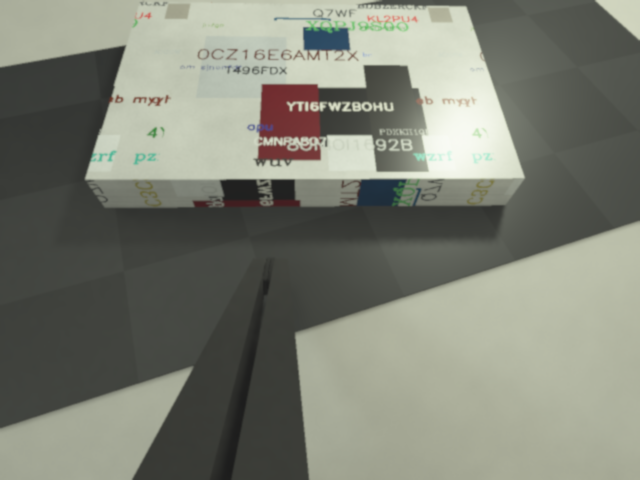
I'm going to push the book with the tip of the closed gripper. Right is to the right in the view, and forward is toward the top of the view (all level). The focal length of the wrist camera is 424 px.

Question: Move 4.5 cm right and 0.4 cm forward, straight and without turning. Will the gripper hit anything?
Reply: No

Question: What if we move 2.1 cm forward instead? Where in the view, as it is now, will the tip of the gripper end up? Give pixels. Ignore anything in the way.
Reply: (273, 222)

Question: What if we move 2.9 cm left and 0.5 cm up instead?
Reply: (197, 258)
